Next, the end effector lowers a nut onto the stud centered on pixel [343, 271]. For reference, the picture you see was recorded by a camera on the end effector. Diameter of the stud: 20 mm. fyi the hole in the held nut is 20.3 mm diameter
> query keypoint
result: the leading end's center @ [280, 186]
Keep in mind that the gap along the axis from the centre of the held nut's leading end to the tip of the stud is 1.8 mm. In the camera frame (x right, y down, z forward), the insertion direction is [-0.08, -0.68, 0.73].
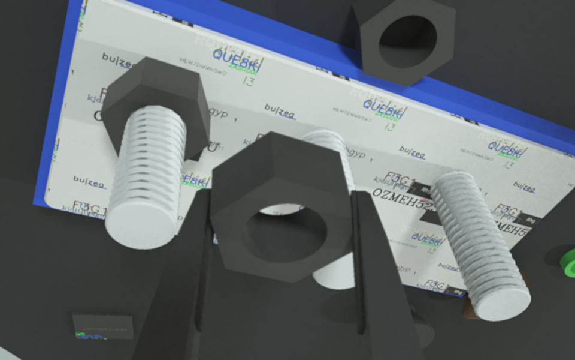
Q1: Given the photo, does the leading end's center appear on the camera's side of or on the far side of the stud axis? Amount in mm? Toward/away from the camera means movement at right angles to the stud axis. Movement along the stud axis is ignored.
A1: Camera's side, 42 mm
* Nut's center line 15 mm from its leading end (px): [284, 228]
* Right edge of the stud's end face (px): [372, 267]
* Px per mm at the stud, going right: 3.2
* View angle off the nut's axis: 42 deg
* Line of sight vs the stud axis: 53 deg
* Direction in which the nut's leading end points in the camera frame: [-0.07, -0.66, 0.75]
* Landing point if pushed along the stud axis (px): [279, 182]
